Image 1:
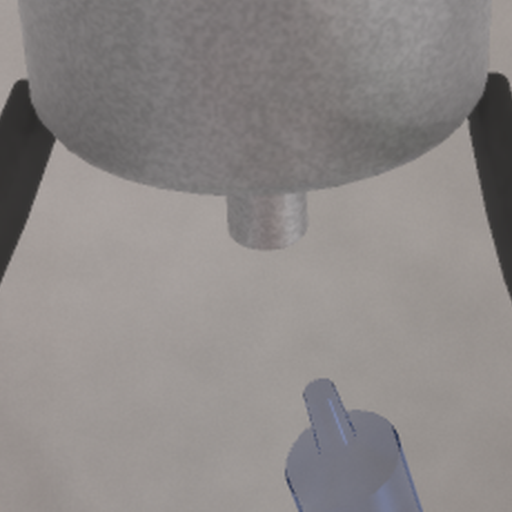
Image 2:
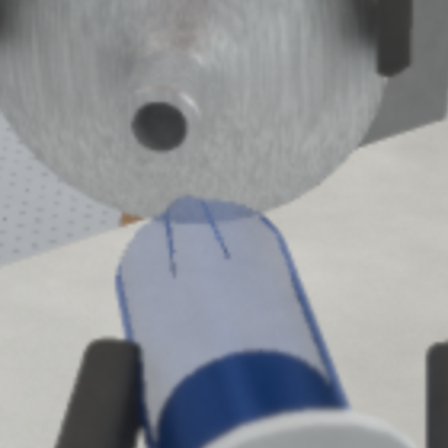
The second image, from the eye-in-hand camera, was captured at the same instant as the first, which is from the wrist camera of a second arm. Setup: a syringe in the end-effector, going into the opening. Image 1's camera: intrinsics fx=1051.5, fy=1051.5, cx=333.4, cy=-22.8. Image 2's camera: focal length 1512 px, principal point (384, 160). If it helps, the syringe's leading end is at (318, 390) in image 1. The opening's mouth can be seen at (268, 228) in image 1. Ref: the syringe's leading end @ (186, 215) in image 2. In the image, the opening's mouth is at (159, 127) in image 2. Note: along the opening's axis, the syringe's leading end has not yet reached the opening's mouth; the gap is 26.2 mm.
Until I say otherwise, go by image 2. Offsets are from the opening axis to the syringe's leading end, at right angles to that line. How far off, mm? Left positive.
-5.6 mm

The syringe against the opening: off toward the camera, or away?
toward the camera
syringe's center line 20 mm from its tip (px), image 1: (354, 490)
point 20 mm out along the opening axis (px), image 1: (272, 345)
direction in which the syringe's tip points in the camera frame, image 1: [-0.26, -0.89, -0.37]
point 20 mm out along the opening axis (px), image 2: (135, 206)
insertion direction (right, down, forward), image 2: [0.00, -0.46, 0.89]
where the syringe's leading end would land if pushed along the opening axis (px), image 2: (211, 109)
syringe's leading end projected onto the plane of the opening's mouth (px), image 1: (316, 238)
